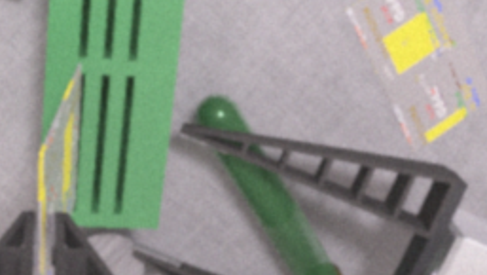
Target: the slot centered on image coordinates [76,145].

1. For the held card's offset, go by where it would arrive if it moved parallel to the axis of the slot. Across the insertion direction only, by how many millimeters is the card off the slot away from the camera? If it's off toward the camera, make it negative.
-6.1 mm

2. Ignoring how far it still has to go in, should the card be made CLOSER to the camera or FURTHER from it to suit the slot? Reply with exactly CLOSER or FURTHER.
FURTHER

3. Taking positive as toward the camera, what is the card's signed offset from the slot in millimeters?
+6.1 mm

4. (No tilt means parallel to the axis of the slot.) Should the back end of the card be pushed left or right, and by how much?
Right, 8°

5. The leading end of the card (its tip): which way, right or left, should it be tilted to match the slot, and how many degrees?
Left, 8°
